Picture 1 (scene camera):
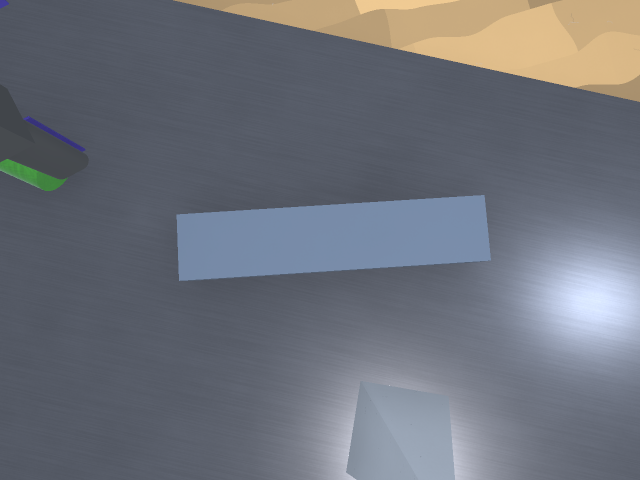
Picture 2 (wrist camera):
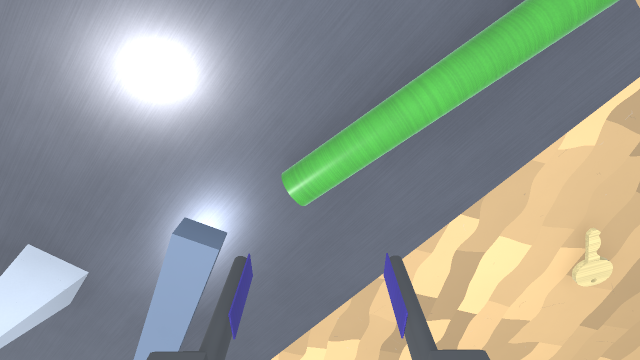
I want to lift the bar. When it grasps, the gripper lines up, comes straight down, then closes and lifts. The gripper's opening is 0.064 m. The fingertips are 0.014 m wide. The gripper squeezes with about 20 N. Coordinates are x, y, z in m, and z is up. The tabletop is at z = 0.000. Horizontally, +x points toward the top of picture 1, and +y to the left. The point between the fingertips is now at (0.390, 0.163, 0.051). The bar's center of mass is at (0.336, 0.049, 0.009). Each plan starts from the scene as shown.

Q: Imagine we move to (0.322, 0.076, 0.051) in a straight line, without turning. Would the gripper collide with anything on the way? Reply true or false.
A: false

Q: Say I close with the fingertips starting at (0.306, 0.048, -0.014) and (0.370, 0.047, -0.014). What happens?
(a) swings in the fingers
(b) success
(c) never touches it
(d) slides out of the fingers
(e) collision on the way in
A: e

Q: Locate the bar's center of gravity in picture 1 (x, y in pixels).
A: (332, 239)

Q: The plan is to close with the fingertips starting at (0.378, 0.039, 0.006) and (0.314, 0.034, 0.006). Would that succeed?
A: Yes.

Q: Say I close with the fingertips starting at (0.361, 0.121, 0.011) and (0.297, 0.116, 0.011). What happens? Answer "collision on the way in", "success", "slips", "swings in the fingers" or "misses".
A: success

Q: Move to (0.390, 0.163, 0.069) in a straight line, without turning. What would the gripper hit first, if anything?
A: Nothing
